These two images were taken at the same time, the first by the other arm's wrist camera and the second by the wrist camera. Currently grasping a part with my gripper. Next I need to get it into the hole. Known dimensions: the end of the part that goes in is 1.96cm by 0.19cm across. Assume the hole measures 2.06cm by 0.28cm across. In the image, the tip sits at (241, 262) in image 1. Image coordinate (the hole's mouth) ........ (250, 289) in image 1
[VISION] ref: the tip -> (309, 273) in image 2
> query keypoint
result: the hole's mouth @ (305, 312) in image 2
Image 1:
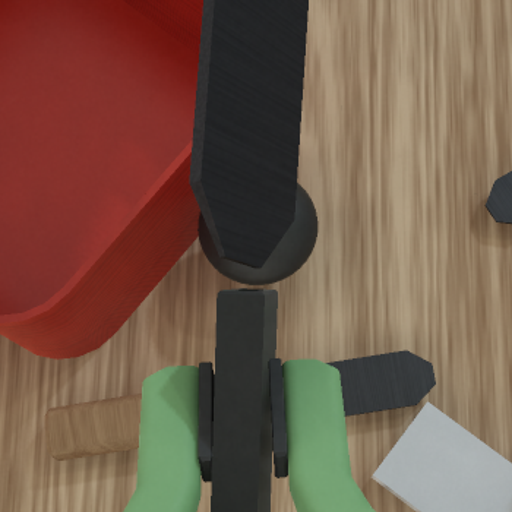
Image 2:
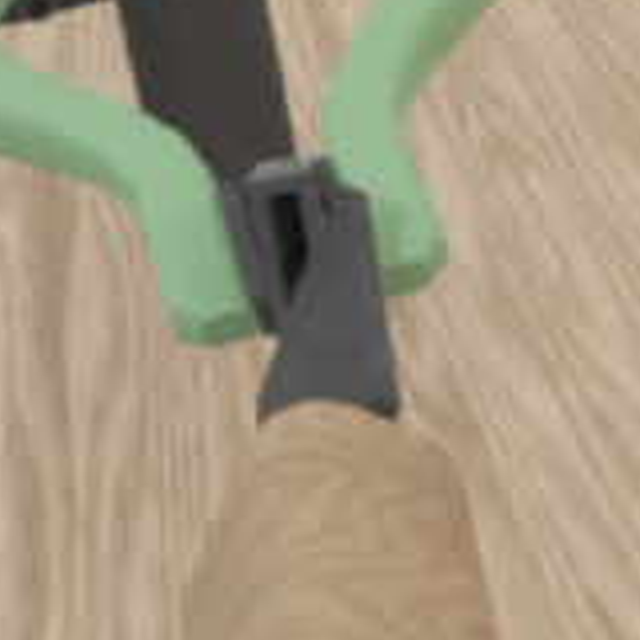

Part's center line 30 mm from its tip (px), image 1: (256, 40)
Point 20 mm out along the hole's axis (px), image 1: (255, 137)
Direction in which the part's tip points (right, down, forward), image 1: [-0.06, 0.99, -0.10]
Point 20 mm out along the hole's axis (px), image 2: (304, 335)
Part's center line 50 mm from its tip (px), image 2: (320, 471)
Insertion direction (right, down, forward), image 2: [-0.07, -0.24, 0.97]
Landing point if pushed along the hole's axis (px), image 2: (309, 270)
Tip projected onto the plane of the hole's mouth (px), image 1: (240, 289)

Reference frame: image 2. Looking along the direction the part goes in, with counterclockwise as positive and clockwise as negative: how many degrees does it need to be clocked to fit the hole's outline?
33°

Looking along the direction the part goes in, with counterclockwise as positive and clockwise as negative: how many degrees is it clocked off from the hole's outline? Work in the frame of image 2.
-33°

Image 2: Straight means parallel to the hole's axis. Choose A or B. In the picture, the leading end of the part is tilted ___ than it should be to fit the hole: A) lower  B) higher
B

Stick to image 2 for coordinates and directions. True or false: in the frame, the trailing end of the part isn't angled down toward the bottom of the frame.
False

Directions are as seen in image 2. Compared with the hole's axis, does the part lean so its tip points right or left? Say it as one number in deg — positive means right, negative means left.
-1

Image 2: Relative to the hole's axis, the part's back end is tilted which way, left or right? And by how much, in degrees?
Right, 1°

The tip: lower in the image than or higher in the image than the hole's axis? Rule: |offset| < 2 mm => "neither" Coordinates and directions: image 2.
Higher

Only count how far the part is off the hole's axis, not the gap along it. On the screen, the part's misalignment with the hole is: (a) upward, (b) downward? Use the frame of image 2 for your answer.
(a) upward

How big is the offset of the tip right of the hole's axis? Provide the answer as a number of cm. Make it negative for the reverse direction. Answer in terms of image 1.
-0.1
